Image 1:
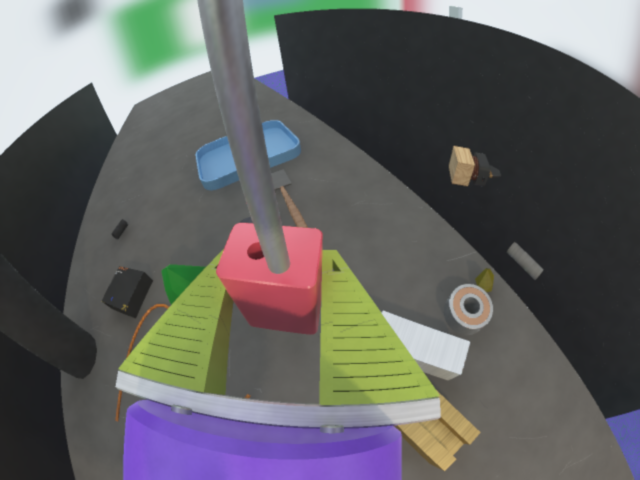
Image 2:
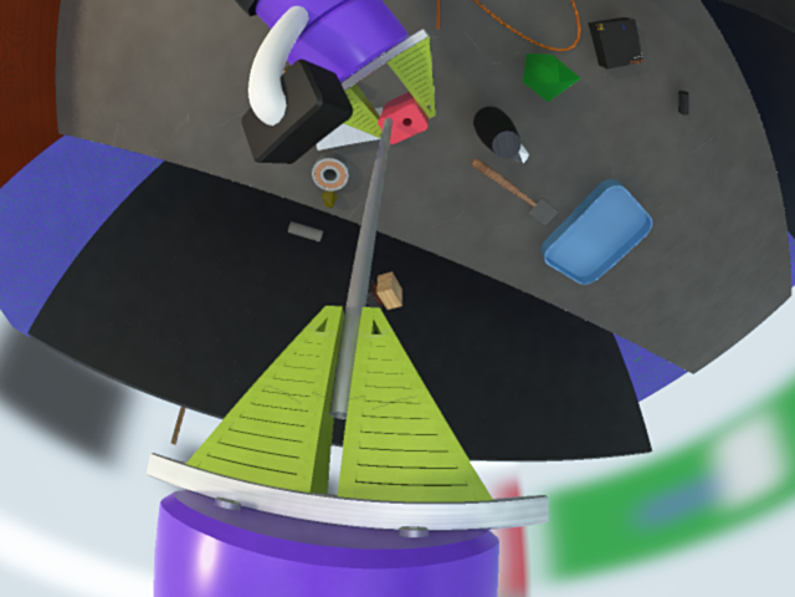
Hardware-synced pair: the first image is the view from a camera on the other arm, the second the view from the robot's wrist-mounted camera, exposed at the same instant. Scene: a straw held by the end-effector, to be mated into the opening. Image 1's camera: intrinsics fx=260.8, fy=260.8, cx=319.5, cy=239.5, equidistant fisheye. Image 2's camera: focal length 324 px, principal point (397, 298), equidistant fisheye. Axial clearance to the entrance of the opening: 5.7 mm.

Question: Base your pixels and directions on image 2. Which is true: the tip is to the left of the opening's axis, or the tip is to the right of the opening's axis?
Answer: left

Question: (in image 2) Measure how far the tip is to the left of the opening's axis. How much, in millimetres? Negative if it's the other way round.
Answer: 11.0

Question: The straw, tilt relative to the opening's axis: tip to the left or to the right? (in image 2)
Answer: left

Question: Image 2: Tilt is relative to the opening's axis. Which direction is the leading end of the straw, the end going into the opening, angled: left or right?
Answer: left

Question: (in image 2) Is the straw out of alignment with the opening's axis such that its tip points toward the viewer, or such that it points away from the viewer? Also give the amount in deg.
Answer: away, 1°

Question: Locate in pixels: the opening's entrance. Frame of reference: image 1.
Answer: (257, 250)

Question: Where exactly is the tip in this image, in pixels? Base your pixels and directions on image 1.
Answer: (279, 264)

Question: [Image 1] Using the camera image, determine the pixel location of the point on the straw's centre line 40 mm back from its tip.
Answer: (236, 90)

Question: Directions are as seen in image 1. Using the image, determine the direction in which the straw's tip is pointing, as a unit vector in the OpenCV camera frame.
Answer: [0.04, 0.64, 0.77]

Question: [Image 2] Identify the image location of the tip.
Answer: (388, 121)

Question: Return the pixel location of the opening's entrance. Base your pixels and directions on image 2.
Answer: (407, 122)

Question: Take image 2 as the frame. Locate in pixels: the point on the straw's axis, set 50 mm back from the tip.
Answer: (381, 157)

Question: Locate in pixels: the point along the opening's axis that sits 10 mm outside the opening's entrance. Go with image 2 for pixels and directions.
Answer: (406, 127)

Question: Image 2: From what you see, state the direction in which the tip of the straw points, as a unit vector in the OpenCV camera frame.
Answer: [0.05, -0.78, 0.62]

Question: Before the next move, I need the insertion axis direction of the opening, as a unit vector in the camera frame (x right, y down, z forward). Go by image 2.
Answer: [0.09, -0.78, 0.61]

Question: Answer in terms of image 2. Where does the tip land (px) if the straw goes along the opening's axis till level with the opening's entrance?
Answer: (389, 118)

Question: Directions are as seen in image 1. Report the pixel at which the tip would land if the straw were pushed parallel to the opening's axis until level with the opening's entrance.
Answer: (282, 276)

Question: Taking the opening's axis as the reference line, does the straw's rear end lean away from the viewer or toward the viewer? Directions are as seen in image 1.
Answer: away

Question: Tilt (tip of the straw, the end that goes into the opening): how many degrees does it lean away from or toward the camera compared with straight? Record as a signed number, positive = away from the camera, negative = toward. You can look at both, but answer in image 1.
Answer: -2°
